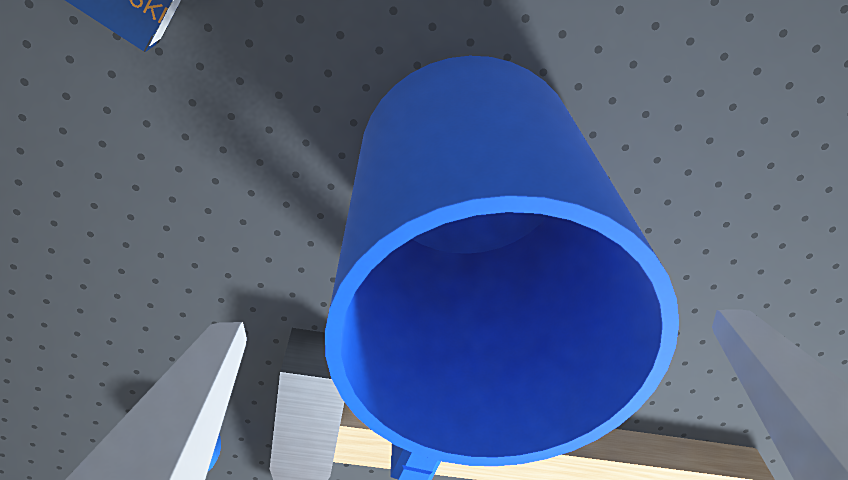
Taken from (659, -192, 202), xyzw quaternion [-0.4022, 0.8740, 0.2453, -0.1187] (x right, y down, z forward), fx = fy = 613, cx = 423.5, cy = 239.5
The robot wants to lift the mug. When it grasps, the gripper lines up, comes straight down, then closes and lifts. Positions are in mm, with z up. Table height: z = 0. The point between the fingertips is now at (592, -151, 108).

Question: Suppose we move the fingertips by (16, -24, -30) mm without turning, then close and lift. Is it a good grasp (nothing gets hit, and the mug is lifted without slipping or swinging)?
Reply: No
